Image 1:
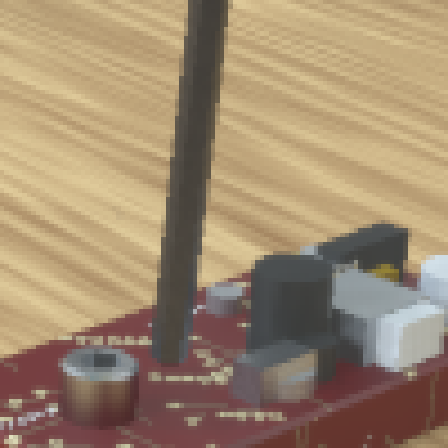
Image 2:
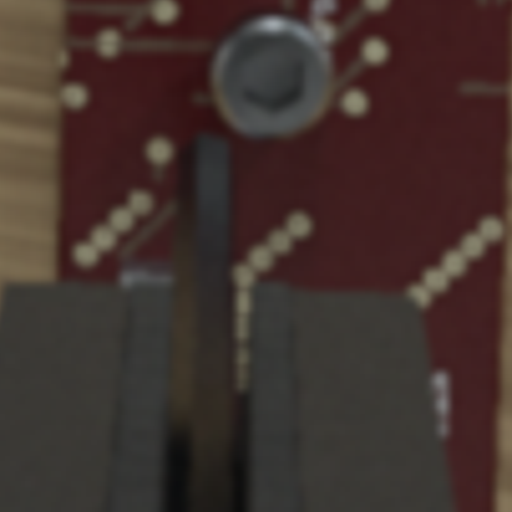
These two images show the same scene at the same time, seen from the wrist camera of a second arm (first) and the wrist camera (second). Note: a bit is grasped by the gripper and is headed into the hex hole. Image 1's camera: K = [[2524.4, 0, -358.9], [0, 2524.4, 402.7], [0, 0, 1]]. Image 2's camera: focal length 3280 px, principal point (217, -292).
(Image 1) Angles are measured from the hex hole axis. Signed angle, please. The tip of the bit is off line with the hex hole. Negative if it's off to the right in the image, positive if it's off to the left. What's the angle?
2.3°
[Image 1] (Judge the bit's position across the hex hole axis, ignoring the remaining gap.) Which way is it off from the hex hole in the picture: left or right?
Right
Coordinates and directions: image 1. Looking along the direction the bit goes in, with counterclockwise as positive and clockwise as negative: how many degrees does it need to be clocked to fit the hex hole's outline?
-16.6°
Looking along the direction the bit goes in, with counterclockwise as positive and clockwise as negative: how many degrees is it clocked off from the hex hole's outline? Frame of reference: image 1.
16.6°
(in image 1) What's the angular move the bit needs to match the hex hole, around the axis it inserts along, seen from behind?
16.6 degrees clockwise
